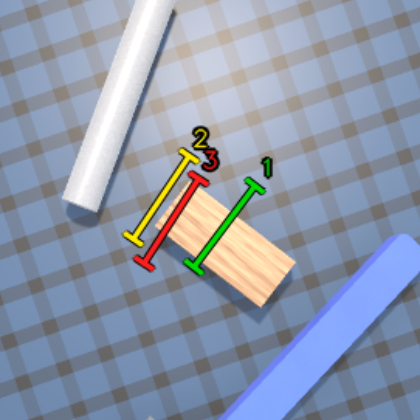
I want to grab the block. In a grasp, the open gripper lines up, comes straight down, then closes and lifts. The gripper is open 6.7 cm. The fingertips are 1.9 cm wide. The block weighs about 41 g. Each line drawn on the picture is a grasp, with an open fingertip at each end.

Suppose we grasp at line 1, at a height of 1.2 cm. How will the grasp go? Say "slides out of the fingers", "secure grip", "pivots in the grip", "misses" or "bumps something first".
secure grip
